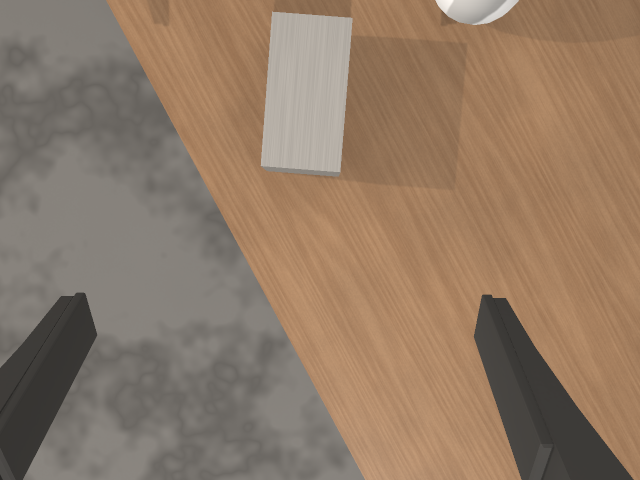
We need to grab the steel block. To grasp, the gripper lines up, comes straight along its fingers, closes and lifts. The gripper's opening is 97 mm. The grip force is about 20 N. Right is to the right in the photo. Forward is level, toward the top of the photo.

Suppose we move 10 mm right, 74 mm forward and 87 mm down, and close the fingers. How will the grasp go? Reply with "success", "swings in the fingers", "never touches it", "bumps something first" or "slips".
success
